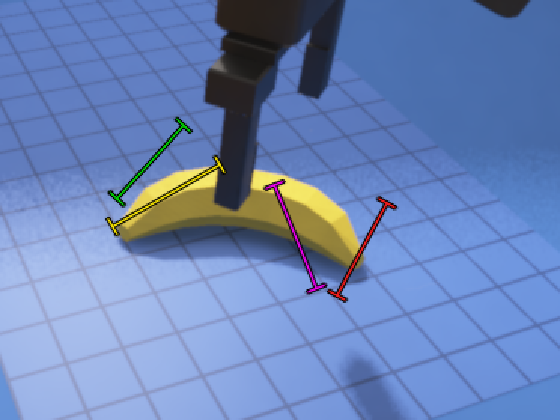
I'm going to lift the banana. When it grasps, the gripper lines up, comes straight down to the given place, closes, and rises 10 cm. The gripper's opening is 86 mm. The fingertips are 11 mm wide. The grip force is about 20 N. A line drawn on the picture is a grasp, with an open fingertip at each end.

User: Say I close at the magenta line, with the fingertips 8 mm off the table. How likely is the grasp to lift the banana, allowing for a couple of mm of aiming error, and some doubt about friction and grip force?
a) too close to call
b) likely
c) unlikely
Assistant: b
